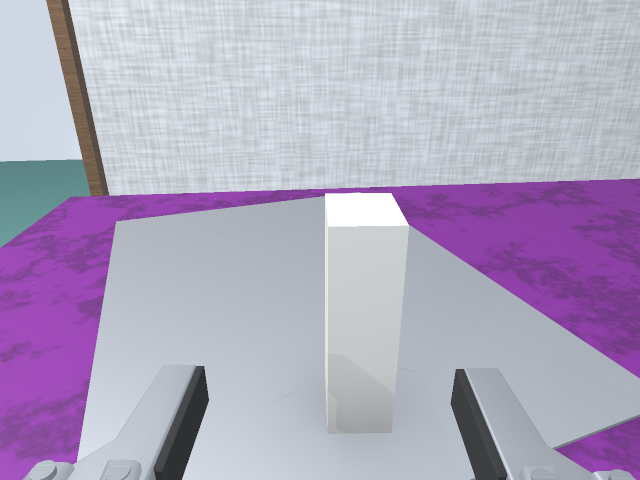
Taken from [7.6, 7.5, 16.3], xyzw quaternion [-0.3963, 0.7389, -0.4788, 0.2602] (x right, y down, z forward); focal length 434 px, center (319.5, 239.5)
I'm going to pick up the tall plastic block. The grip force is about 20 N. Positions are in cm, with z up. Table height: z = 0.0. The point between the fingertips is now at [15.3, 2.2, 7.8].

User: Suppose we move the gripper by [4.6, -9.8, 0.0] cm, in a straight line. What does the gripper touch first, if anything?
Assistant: The tall plastic block

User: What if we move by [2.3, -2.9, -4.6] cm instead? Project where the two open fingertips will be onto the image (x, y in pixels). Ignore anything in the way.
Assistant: [270, 410] and [443, 412]

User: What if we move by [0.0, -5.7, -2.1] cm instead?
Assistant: [364, 366] and [553, 368]

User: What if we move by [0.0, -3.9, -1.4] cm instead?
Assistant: [323, 370] and [527, 373]

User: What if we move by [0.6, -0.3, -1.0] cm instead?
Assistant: [212, 394] and [438, 396]

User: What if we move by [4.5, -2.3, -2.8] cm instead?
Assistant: [229, 349] and [395, 350]

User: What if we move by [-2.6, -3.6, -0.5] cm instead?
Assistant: [365, 401] and [612, 404]

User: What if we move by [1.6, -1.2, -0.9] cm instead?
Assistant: [227, 360] and [435, 362]
